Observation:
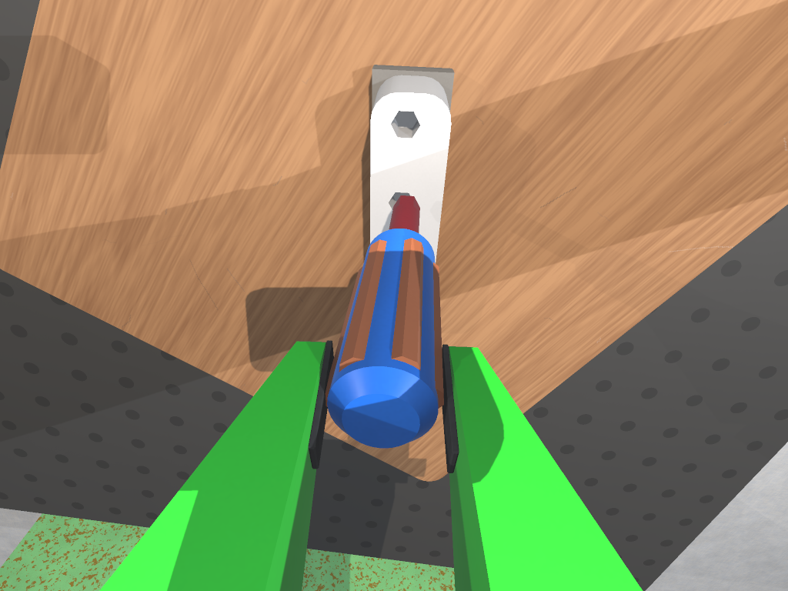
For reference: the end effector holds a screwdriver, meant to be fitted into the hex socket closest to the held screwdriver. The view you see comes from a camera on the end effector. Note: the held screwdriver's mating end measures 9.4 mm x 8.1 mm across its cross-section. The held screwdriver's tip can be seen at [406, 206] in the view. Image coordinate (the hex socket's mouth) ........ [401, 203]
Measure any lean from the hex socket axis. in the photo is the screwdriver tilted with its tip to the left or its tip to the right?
right
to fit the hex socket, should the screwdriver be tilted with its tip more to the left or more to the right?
left
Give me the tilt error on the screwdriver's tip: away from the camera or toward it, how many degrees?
Away from the camera, 5°
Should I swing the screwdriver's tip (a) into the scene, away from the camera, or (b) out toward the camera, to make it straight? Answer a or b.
b
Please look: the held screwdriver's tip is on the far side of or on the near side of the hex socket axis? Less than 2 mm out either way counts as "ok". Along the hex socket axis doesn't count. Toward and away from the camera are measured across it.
Near side
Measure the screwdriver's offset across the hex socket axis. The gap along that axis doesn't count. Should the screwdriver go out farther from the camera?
Yes
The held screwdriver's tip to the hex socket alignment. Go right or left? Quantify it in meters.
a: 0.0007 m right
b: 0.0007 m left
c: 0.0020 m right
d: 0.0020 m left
d
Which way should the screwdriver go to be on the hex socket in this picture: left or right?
left
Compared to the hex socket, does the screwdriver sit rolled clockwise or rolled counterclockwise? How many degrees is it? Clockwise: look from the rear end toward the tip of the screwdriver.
0 degrees
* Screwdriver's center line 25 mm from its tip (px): [403, 235]
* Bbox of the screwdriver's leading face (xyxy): [396, 196, 417, 215]
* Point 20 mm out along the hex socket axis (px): [400, 229]
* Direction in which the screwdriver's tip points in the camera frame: [0.07, -0.53, 0.84]
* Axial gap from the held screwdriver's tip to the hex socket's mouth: 0.0116 m
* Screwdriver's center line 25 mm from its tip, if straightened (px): [405, 242]
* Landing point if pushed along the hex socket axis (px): [407, 192]
